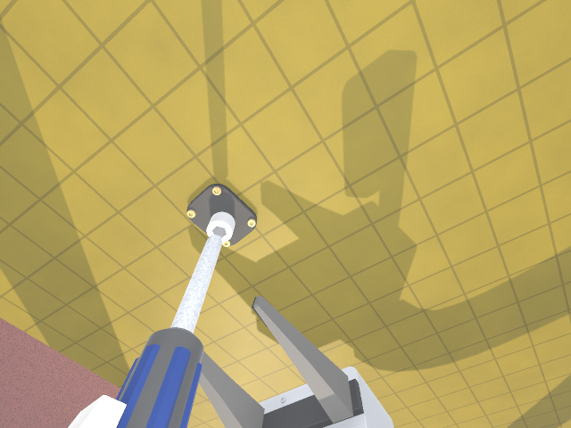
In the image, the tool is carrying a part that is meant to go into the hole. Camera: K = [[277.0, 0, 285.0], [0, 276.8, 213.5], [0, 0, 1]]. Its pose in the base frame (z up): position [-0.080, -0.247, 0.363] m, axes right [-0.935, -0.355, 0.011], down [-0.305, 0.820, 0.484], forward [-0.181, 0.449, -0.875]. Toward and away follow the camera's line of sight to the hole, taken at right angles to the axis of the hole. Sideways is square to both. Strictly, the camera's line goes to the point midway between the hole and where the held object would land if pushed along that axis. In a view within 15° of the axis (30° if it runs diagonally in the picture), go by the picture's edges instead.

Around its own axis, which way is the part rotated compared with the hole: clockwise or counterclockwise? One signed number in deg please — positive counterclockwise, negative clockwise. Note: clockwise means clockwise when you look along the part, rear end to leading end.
+2

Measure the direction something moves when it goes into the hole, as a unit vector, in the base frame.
[0.00, 0.00, -1.00]

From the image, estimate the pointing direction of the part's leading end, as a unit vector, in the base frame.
[0.00, 0.00, -1.00]

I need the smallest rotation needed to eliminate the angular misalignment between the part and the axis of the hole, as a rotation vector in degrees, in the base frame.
[0, 0, 0]
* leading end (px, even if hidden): [215, 239]
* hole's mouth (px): [219, 232]
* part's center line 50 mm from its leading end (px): [193, 300]
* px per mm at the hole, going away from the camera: 1.3
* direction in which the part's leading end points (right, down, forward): [-0.01, -0.48, 0.87]
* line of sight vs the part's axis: 37°
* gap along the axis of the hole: 9.0 mm
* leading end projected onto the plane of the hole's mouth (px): [218, 232]
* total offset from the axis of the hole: 0.7 mm
